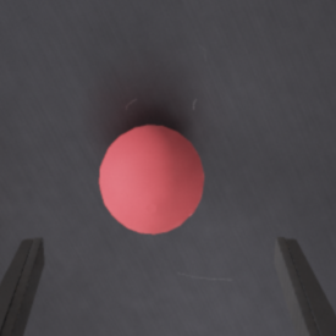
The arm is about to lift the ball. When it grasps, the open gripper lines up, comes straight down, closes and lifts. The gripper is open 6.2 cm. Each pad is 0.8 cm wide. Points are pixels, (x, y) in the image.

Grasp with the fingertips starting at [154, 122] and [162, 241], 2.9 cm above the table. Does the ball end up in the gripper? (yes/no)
yes
